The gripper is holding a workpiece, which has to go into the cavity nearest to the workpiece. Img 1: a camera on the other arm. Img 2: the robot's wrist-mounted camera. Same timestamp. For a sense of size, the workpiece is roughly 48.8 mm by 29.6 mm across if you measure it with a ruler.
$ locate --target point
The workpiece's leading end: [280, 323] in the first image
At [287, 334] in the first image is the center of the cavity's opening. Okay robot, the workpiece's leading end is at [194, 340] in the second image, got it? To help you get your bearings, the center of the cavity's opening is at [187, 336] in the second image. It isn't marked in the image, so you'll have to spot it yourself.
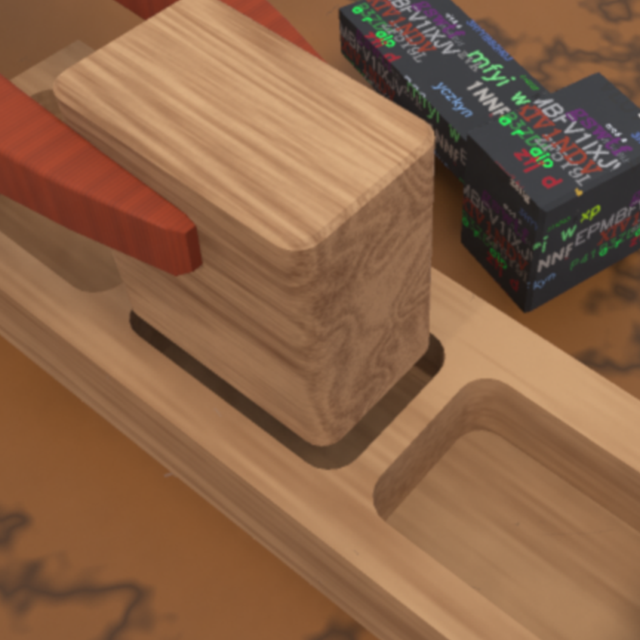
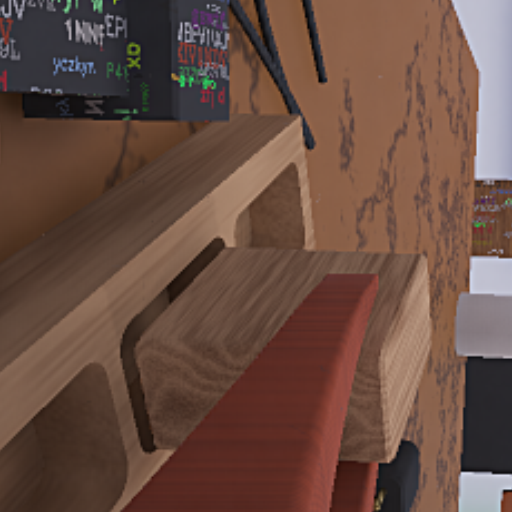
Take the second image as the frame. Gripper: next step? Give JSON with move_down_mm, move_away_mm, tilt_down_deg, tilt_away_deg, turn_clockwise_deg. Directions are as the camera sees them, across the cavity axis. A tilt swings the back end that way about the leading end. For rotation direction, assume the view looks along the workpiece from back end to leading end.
{"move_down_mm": -0.8, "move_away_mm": 1.1, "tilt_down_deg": 0, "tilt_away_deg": 0, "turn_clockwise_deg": 0}
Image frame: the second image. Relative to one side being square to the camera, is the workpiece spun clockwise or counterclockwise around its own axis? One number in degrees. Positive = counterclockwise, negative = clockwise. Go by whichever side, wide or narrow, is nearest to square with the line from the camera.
34
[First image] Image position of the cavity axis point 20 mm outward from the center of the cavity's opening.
[276, 267]
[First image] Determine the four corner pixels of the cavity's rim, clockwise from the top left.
[114, 317], [249, 211], [458, 351], [333, 483]
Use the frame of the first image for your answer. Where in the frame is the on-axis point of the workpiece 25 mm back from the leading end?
[265, 235]
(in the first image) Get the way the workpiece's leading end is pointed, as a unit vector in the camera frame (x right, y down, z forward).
[-0.08, 0.62, 0.78]
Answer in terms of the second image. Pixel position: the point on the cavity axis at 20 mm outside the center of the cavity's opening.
[267, 340]
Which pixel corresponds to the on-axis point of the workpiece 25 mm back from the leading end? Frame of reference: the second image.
[294, 344]
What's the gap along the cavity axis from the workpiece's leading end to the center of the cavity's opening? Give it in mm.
2.2 mm
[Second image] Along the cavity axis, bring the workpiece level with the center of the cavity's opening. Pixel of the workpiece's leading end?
[185, 339]
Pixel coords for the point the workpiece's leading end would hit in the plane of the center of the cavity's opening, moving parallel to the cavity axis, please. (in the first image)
[281, 330]
